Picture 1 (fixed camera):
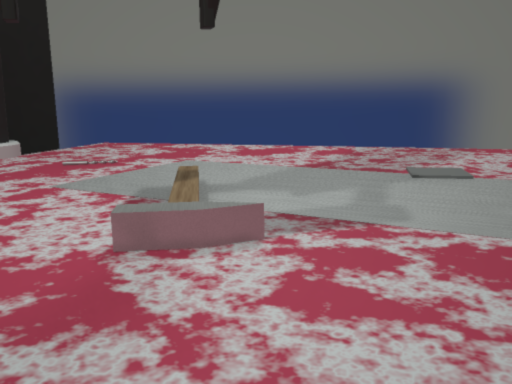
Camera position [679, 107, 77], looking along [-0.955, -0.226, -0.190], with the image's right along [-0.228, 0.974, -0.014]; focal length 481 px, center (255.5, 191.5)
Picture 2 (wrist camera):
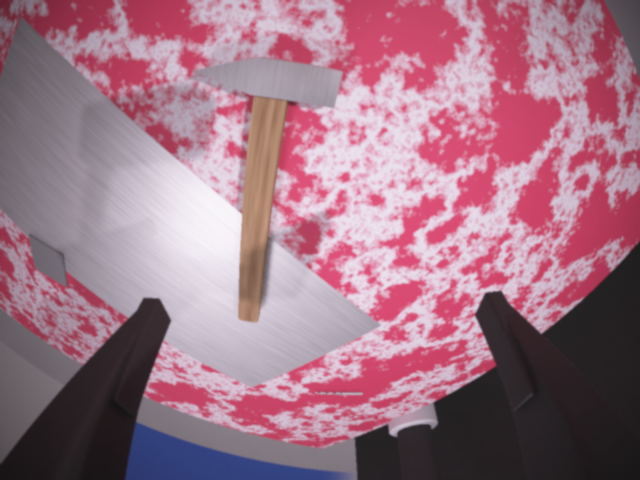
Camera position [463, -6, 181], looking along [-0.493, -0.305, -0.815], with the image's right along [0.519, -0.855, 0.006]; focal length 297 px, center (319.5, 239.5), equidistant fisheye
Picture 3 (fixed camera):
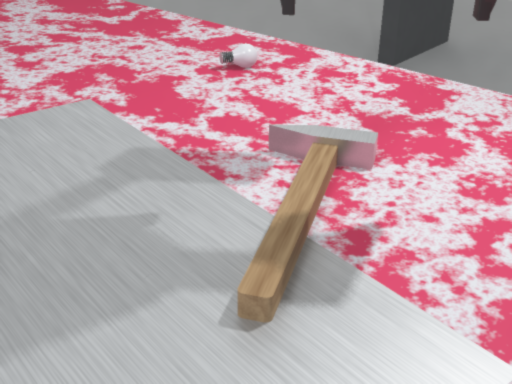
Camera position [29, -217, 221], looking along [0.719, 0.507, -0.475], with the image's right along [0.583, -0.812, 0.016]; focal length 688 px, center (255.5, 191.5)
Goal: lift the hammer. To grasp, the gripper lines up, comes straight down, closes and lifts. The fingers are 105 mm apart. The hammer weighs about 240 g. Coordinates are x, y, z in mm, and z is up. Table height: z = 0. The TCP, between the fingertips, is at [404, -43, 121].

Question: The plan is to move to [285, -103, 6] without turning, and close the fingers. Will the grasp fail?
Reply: Yes.

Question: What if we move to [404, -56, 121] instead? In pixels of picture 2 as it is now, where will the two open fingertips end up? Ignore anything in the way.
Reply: [202, 325] and [497, 314]

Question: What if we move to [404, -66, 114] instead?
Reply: [232, 319] and [502, 307]

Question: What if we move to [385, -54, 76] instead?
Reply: [213, 270] and [427, 266]

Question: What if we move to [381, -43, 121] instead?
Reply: [158, 340] and [432, 341]
